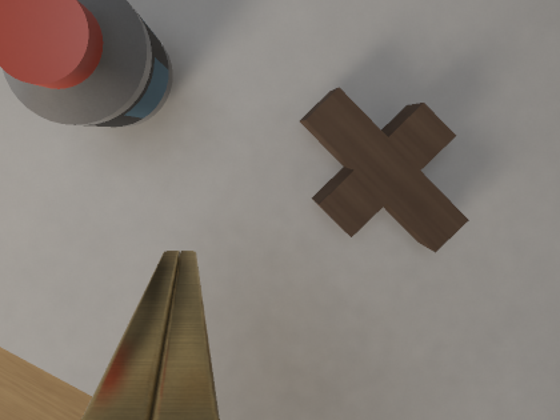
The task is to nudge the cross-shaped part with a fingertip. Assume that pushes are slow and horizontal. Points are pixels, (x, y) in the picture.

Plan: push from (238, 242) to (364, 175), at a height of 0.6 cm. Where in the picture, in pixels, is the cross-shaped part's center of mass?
(380, 168)

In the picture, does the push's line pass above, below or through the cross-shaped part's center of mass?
Through it

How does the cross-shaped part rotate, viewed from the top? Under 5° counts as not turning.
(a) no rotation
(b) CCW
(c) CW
a
